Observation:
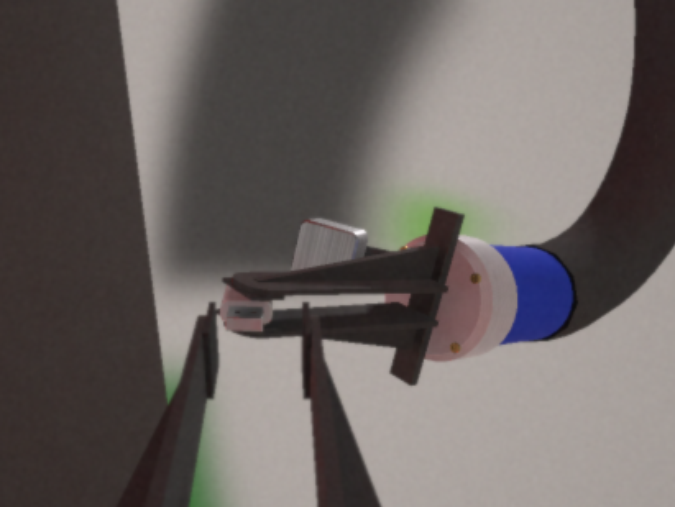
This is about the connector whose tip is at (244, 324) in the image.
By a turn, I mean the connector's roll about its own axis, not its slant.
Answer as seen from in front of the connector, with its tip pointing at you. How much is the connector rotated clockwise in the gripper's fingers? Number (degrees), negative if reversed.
-10
